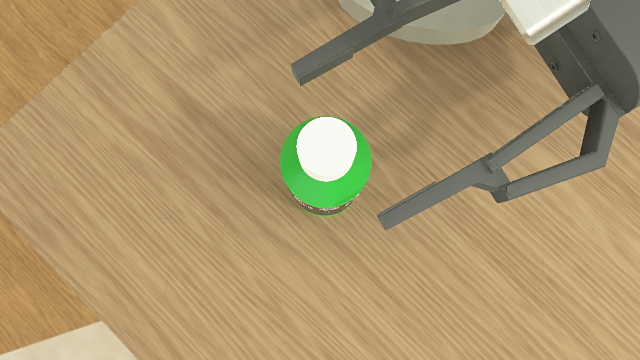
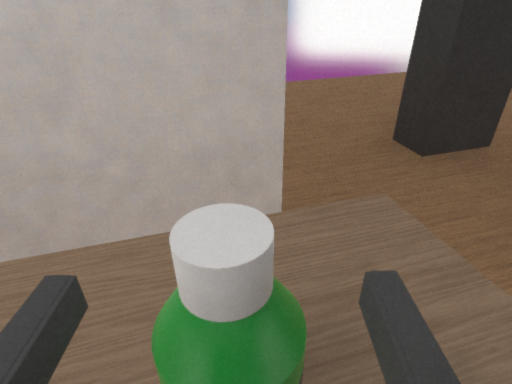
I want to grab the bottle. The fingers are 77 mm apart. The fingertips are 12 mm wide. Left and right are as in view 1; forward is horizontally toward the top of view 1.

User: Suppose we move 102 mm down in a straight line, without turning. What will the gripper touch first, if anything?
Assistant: The oval block
